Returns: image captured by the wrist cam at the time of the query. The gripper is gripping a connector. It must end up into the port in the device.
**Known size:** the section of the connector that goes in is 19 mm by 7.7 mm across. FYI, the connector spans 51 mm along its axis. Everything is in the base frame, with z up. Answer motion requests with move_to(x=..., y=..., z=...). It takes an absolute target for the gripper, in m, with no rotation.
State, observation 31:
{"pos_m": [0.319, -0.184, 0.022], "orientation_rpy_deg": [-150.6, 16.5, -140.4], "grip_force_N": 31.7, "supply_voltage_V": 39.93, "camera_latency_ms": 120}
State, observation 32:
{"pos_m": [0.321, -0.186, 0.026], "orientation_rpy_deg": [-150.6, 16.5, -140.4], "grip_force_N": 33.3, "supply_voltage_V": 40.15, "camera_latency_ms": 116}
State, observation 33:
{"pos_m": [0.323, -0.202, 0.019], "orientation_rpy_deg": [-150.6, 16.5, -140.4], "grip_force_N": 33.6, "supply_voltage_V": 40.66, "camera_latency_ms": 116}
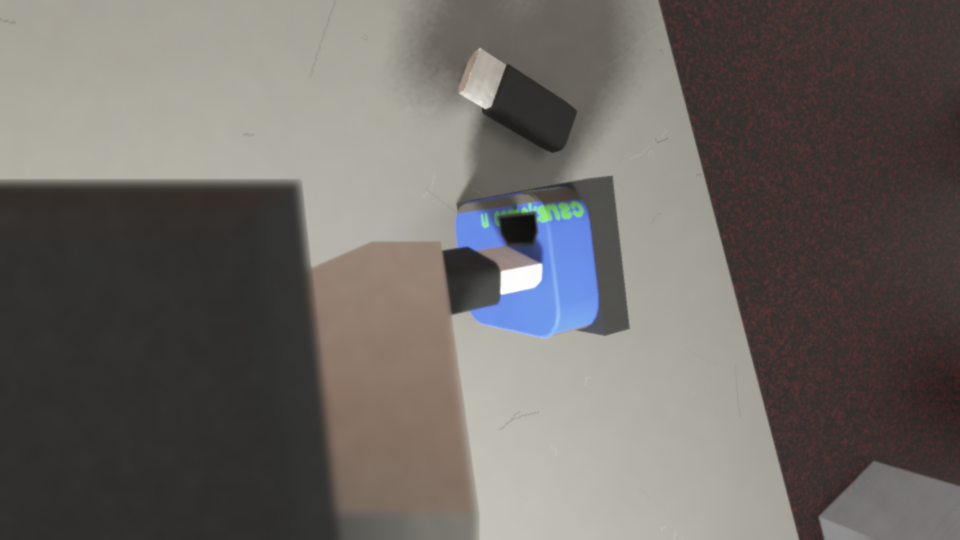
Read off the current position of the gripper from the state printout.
[0.323, -0.202, 0.019]
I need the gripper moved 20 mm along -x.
move_to(x=0.303, y=-0.202, z=0.019)
